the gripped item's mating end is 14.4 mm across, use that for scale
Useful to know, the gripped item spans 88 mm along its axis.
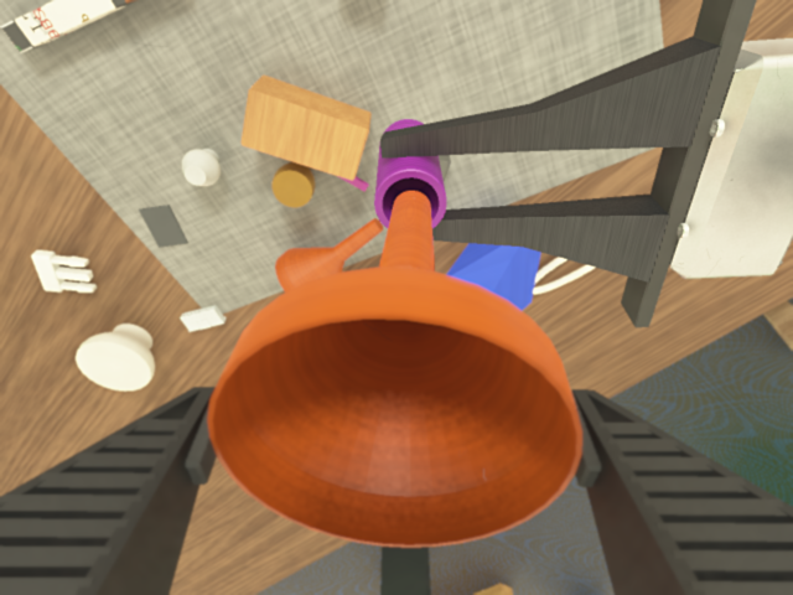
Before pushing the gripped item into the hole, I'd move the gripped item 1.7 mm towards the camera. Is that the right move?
Not yet. That move goes the wrong way. Swing the gripped item's back end 3° right, pivoting on its leading end. Shift the gripped item 1.7 mm away from the camera. Then guide it straight in.
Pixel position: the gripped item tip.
[412, 208]
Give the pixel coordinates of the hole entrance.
[410, 204]
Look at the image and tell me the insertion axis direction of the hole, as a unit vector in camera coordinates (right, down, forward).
[0.00, -0.60, 0.80]
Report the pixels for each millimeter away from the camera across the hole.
2.9
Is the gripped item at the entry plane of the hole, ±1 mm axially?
no
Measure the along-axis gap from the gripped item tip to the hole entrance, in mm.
6.1 mm
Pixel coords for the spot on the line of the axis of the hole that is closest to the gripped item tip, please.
[411, 213]
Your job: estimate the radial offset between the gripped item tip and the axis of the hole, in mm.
1.7 mm
